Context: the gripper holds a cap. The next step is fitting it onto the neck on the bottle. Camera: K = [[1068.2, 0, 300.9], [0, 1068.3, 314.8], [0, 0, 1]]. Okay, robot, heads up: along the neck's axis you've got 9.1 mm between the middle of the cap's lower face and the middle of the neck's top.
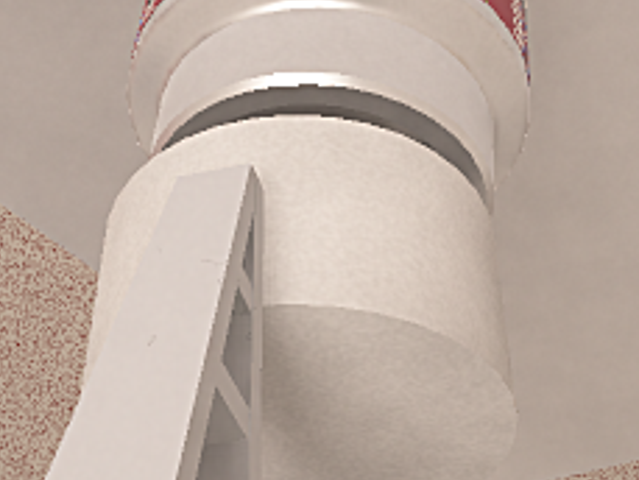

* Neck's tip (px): (318, 208)
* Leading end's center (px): (299, 258)
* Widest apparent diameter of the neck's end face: 334 px
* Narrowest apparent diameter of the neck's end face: 218 px
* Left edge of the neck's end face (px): (152, 192)
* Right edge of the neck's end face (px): (484, 224)
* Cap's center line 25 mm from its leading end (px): (297, 406)
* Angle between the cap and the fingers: 0°
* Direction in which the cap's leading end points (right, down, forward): [0.01, -0.80, 0.60]
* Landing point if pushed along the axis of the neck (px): (304, 209)
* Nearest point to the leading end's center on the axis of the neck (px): (313, 257)
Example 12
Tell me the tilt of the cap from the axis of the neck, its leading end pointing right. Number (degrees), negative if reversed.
-4
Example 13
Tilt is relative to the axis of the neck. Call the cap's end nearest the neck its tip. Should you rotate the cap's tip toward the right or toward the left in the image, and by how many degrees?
Toward the right, 4°
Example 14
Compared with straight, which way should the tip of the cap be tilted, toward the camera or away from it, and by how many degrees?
Toward the camera, 3°
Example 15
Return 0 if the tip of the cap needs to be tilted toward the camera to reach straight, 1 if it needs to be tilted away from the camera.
0
